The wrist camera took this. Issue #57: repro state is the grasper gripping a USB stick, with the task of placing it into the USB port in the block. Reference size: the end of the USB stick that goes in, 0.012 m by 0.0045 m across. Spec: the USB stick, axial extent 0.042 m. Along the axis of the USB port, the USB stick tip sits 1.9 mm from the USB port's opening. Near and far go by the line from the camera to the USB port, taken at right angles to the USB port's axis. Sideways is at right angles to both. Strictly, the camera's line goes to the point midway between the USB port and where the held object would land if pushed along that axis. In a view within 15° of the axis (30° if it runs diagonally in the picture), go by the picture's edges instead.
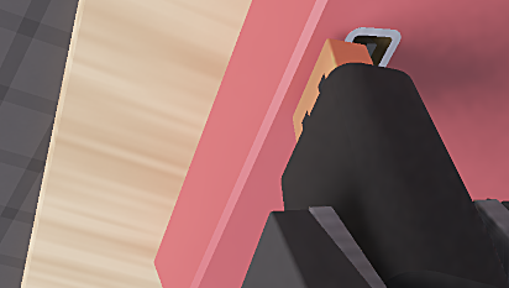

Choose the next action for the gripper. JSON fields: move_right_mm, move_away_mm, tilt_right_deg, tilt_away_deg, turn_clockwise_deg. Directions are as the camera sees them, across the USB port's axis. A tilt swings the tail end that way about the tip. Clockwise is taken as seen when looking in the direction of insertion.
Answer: {"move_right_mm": 2.4, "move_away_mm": 4.0, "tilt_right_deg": 12, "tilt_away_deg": 17, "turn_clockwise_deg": 2}

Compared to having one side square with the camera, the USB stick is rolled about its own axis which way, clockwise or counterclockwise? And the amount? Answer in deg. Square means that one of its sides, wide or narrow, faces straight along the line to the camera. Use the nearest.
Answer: clockwise, 31.6 deg
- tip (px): [327, 83]
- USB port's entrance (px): [352, 79]
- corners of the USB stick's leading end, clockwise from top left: [326, 37], [366, 44], [327, 125], [291, 118]
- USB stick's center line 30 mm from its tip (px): [371, 247]
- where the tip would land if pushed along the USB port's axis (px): [319, 75]
